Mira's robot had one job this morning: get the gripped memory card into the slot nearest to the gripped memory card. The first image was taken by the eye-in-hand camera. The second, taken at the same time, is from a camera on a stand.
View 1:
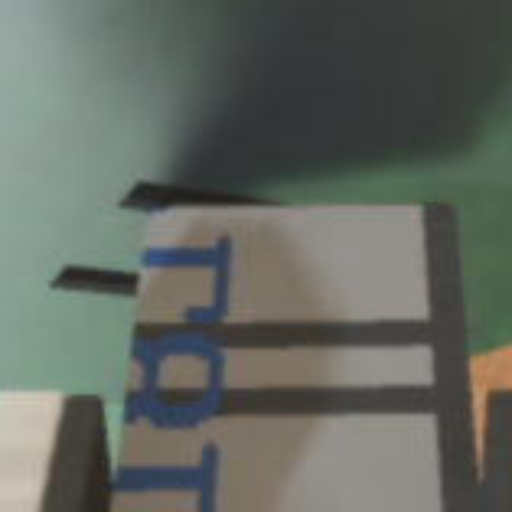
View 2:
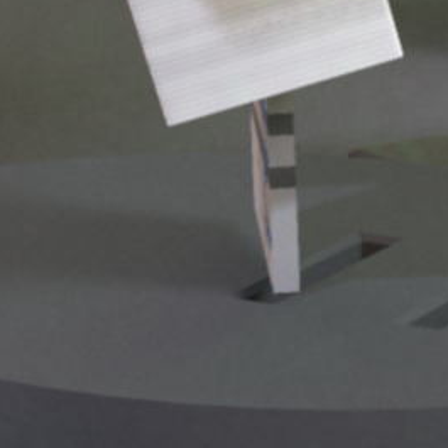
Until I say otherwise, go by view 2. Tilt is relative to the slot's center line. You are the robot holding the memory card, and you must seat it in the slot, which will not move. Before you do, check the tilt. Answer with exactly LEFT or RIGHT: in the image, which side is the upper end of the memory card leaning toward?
LEFT
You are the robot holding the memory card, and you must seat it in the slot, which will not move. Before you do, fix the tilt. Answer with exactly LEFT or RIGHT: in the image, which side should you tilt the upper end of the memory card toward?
RIGHT
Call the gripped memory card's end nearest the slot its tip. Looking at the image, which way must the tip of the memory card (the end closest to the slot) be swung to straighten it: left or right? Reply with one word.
left
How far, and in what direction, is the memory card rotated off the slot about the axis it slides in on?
29.8 degrees counterclockwise
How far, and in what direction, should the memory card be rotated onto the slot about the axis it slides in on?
29.8 degrees clockwise
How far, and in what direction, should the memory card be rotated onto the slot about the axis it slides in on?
29.8 degrees clockwise
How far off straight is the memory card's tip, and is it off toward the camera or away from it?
6.5°, away from the camera
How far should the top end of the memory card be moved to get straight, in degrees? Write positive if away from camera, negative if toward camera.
+6.5°
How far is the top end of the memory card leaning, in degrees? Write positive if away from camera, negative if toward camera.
-6.5°
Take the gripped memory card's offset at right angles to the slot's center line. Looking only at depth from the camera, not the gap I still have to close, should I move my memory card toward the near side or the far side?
Toward the near side.
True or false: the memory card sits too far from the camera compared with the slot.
True
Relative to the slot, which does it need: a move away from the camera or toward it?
toward
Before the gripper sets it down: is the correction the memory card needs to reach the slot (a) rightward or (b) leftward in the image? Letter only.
a
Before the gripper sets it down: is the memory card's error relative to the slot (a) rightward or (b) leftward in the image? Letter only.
b
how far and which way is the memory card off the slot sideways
4 mm left
